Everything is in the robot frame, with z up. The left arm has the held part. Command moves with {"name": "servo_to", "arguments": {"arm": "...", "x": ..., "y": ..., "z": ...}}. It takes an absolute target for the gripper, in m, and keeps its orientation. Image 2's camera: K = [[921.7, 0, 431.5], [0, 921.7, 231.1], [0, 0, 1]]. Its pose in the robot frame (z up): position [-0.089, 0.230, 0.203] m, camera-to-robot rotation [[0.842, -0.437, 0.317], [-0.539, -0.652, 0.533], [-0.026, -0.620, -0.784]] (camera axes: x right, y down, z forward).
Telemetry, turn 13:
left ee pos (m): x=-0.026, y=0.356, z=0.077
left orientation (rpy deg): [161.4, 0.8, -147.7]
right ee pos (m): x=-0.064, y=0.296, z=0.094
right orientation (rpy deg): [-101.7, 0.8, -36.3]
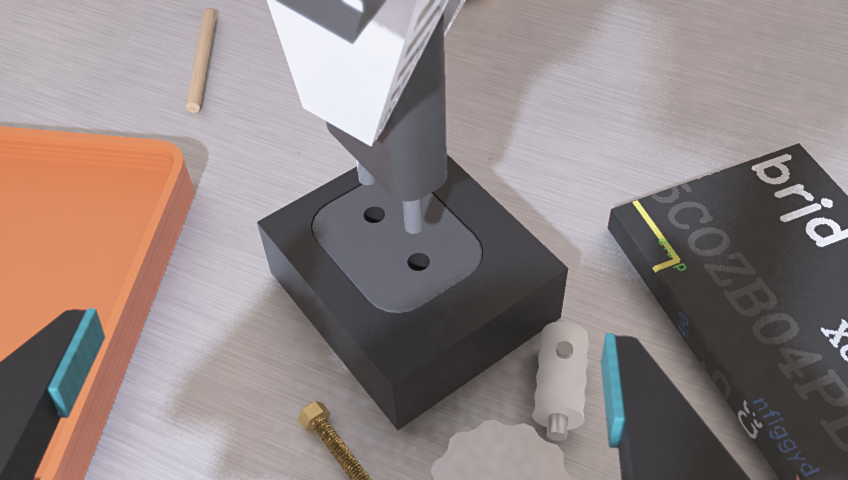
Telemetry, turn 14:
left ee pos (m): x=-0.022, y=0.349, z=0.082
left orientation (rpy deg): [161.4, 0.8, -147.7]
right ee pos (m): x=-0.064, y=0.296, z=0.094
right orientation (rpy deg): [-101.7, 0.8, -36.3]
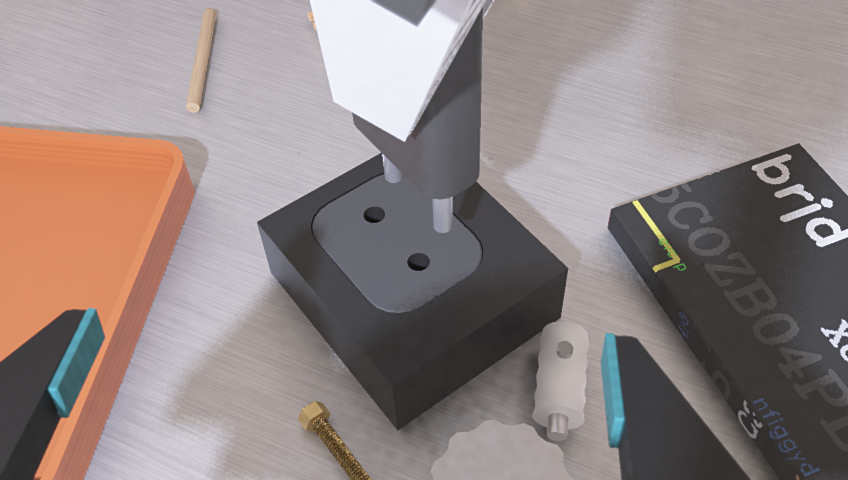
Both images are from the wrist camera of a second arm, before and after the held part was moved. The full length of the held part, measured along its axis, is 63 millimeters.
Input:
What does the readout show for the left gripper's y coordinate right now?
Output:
0.349
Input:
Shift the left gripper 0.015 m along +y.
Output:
{"name": "servo_to", "arguments": {"arm": "left", "x": -0.022, "y": 0.364, "z": 0.082}}
